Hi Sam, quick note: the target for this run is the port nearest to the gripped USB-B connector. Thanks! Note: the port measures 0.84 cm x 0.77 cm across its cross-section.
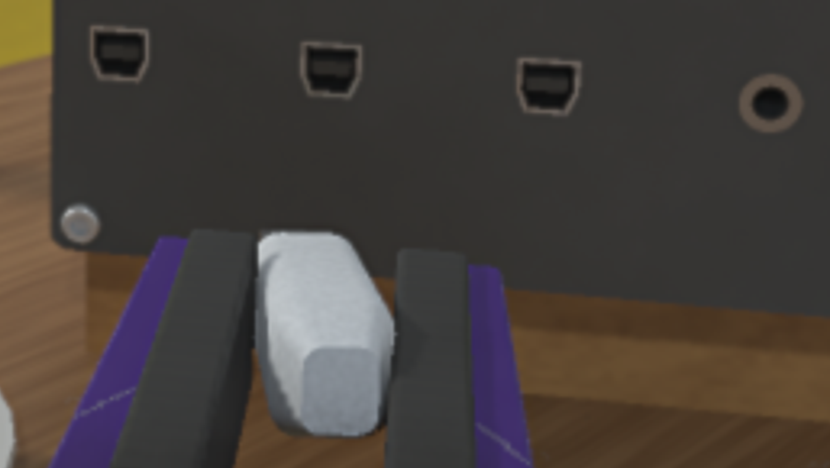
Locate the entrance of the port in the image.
(330, 70)
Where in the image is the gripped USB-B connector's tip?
(292, 262)
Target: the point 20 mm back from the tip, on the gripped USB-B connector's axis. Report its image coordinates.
(310, 310)
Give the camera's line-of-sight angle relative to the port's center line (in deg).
22
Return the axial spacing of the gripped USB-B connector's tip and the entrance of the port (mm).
60.1
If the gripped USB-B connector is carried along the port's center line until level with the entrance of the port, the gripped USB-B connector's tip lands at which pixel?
(330, 70)
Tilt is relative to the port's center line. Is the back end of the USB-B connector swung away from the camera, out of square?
No
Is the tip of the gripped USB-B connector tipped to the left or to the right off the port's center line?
Left
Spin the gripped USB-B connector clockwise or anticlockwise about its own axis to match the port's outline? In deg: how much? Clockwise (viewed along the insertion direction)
0°
